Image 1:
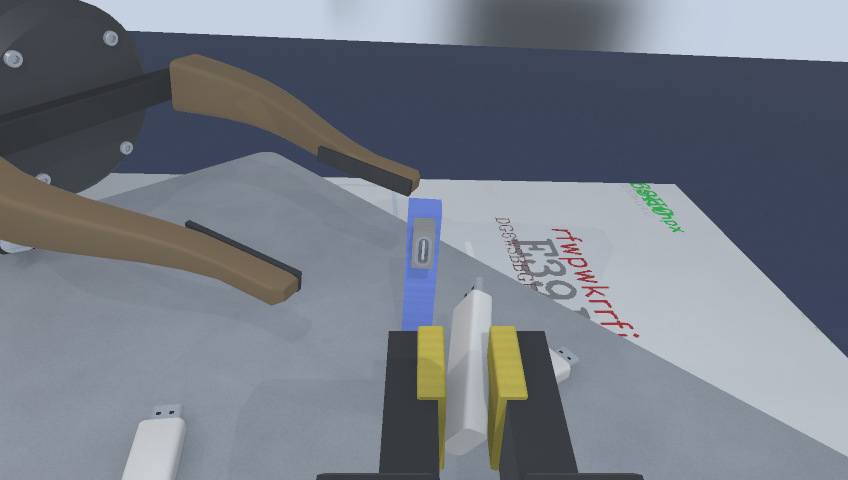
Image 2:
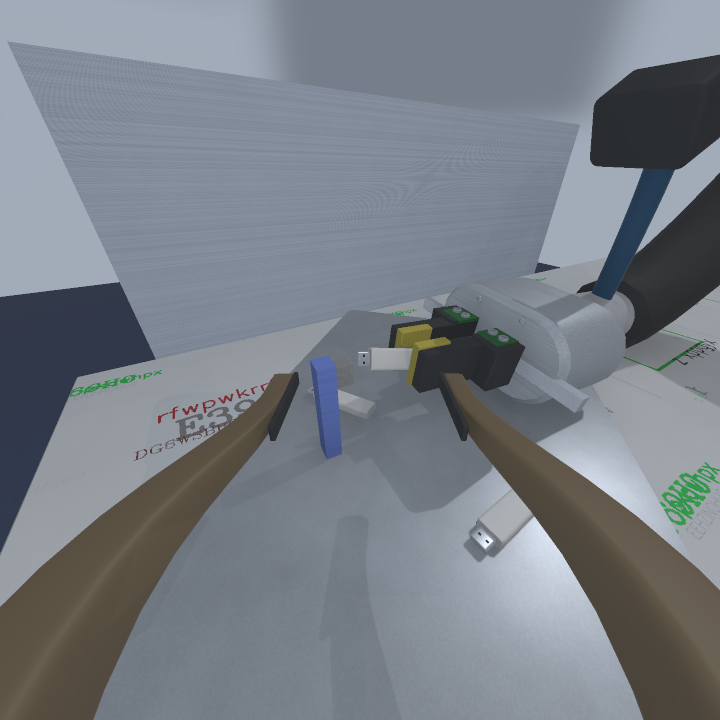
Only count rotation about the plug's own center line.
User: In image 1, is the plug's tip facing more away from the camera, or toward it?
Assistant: away
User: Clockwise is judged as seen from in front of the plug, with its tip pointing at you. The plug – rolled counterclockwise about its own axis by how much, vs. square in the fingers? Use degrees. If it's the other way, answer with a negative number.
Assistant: 29
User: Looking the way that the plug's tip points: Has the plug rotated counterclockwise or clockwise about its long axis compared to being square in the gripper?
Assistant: clockwise
